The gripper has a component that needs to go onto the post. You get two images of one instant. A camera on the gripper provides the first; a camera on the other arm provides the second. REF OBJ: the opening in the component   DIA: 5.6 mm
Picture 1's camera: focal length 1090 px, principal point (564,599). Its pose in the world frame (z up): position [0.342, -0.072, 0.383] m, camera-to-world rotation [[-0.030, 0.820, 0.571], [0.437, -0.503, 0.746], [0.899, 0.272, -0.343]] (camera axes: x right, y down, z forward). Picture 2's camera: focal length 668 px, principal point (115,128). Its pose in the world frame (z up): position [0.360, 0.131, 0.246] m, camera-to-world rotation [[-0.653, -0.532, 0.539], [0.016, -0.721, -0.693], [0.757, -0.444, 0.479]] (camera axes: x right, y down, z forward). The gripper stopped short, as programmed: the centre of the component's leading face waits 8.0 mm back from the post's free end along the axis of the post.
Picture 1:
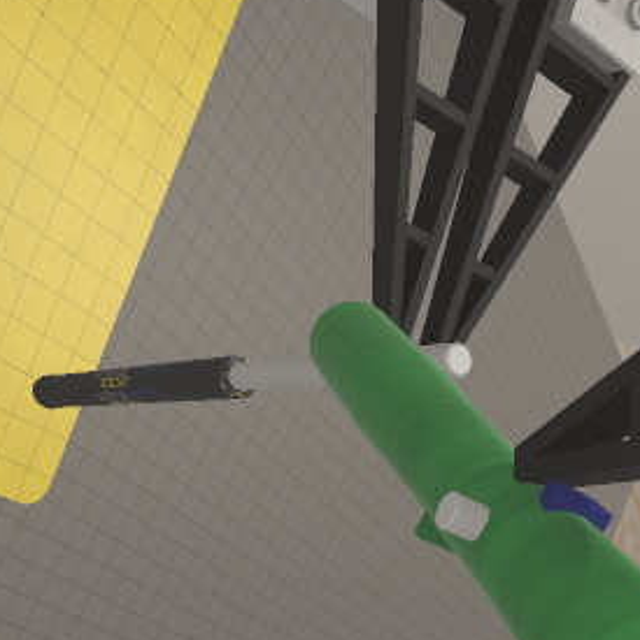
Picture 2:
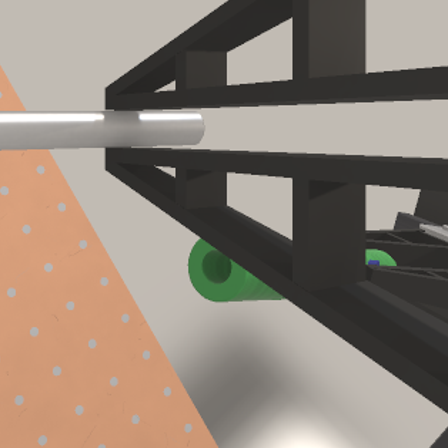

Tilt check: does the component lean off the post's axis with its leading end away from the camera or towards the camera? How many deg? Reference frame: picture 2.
26° towards
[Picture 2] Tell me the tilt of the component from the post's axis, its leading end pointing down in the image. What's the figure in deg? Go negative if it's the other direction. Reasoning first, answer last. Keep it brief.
Leading end at (216,266)
10 mm back along its center line: (244,267)
If it were straight, that would be at (264,260)
The difference has a component of 7.5 px down in the image
At about 5.84 px/mm, that's 7.5 / 5.84 = 1.3 mm
Its rear end leans asin(1.3 / 10) = 7° that way, so its leading end points up in the image
So: -7
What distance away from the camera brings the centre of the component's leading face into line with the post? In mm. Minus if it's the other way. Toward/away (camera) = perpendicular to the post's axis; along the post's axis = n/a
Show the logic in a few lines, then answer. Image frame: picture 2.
Picture 2: leading end at (216,266), post at (196,127)
Picture 1: leading end at (352,344), post at (459,359)
Let g be the gap along the axis, d the offset away from picture 2's camera, and s the offset downward in picture 2
s ≈ 21.9 mm
In picture 2 it looks 2.9 mm out along the axis: 0.84 g - 0.54 d + 0.07 s = 2.9
In picture 1 it looks -3.0 mm across the axis (down is positive): 0.86 d - 0.52 s = -3.0
Solving: g = 7.9 mm, d = 9.8 mm
So: -9.8
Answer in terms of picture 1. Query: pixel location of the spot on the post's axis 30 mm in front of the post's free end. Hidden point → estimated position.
(602,348)
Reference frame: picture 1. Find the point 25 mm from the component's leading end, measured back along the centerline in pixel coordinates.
(406,407)
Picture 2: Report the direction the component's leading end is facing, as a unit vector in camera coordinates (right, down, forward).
[-0.61, -0.18, -0.77]
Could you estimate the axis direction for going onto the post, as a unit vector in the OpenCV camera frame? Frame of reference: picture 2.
[-0.90, 0.01, -0.44]
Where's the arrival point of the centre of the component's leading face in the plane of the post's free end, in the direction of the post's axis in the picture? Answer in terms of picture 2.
(175,271)
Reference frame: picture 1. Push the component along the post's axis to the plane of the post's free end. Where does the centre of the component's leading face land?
(320,347)
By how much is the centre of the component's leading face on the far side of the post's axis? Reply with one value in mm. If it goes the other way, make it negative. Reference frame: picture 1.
-23.7
